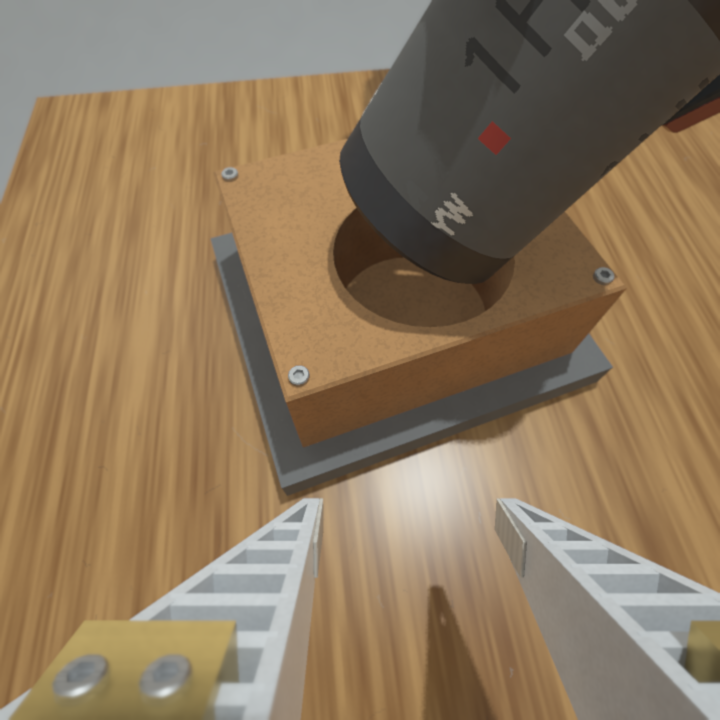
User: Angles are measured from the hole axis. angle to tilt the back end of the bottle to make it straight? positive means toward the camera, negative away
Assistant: +17°
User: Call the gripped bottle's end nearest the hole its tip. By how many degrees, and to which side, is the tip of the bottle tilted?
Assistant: 30° to the left
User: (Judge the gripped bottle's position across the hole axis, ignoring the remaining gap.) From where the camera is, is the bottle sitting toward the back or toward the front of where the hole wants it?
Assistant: back
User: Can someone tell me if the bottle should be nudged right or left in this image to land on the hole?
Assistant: It should be nudged right.
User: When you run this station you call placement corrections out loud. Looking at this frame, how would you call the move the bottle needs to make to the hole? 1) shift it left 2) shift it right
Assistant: 2
